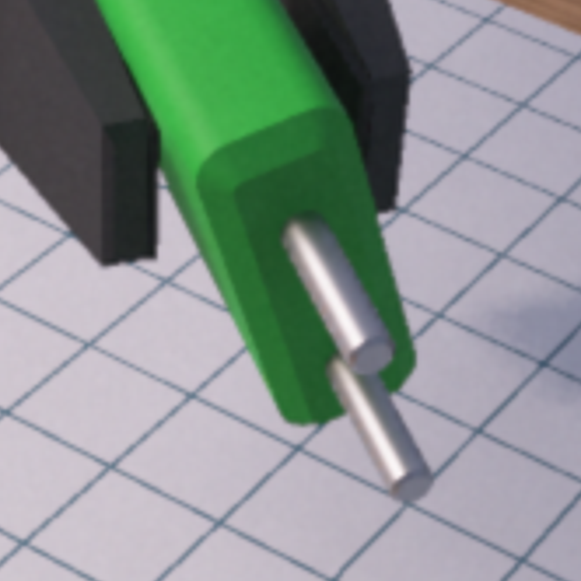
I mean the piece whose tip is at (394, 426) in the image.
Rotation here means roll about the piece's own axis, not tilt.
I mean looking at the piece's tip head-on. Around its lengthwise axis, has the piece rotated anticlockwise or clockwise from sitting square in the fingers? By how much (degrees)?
Anticlockwise, 17°
